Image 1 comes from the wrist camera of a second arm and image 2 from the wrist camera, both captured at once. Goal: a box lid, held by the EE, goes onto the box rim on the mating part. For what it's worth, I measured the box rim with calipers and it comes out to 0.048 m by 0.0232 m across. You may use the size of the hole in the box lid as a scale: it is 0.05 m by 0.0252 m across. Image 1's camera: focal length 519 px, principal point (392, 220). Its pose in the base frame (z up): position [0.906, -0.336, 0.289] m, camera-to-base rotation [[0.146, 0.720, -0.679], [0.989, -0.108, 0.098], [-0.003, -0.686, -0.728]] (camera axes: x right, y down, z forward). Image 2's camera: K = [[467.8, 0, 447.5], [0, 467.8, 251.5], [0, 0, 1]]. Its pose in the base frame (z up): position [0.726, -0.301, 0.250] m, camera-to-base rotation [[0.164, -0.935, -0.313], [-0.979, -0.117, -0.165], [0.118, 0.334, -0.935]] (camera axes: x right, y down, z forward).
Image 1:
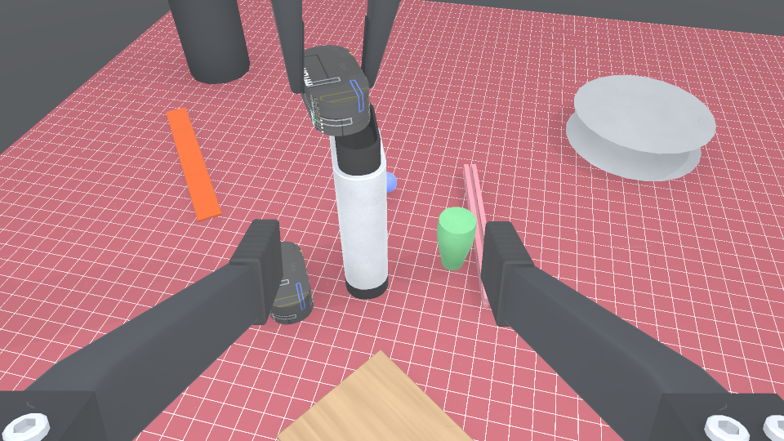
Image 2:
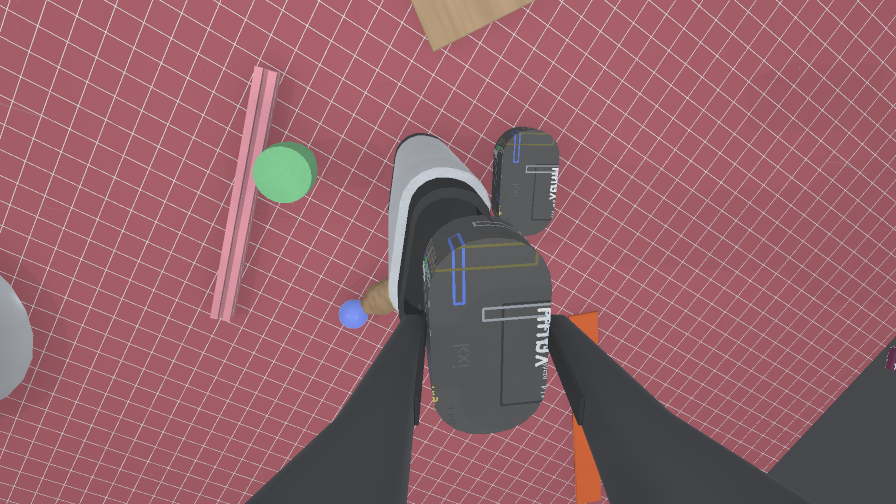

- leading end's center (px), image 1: (334, 105)
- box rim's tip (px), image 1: (355, 124)
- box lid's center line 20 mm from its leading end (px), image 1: (331, 71)
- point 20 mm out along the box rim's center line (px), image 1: (353, 91)
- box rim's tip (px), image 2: (443, 268)
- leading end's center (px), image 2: (476, 307)
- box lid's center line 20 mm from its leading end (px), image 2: (490, 343)
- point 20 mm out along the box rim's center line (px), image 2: (452, 297)
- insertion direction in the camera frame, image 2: [-0.12, -0.33, 0.94]
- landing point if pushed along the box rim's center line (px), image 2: (471, 296)
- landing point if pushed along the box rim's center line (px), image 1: (335, 117)

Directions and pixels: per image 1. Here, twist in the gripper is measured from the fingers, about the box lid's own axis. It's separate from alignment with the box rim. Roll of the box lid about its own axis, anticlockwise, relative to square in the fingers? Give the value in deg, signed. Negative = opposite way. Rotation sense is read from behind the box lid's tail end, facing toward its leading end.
+1

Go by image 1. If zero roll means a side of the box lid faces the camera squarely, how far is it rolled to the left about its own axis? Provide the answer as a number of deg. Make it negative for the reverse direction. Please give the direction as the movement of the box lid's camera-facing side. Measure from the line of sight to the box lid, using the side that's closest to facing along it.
-12

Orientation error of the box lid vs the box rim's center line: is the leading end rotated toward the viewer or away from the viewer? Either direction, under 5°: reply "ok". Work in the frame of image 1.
ok

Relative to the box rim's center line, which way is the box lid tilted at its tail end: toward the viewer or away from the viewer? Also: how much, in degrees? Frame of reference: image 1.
0°

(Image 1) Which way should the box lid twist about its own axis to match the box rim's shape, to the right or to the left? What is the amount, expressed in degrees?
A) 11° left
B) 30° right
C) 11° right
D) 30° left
A

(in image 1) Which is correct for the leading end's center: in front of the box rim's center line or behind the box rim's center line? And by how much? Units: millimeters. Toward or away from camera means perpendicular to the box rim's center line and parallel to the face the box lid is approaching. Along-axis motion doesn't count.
behind, 7 mm

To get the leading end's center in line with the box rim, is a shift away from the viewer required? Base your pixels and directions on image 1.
no

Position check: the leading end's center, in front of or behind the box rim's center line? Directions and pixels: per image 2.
behind

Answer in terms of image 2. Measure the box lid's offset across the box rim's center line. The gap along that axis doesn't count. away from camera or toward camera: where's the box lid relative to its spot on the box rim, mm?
away from camera, 11 mm
